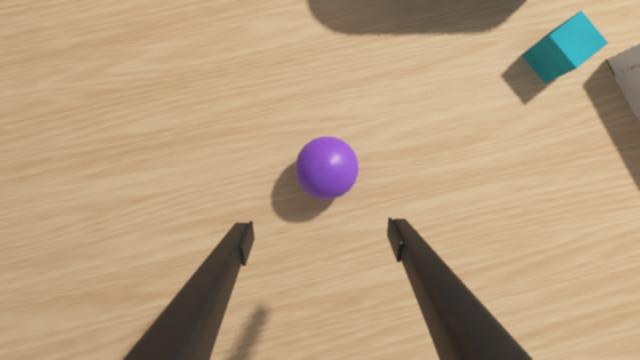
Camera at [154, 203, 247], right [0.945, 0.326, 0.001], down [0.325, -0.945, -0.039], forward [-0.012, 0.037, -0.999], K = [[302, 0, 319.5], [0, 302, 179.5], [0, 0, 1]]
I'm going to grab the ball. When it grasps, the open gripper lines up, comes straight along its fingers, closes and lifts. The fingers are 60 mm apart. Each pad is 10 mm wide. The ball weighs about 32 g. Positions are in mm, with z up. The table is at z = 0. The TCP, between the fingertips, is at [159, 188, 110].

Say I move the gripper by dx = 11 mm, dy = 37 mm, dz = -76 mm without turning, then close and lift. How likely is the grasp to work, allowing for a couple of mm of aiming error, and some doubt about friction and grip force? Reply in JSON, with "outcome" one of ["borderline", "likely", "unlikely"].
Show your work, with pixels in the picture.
Open fingertips: [309, 171] and [394, 169]
Their height above the table: 34 mm
Way in: a finger hits the ball at [309, 175].
Answer: {"outcome": "unlikely"}

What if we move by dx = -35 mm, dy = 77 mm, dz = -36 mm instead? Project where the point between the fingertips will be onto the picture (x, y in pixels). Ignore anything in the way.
[307, 74]

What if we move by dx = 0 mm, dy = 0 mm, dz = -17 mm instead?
[320, 224]

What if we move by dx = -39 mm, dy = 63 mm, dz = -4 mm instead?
[286, 73]

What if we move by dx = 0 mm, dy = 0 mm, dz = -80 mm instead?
[320, 214]
